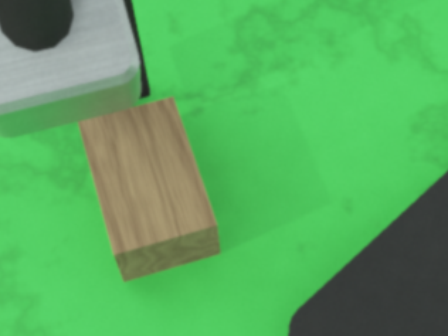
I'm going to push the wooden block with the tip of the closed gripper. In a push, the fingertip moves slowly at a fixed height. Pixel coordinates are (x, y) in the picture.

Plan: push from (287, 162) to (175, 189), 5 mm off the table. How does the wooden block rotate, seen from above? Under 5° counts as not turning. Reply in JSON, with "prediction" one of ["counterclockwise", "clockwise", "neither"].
{"prediction": "neither"}
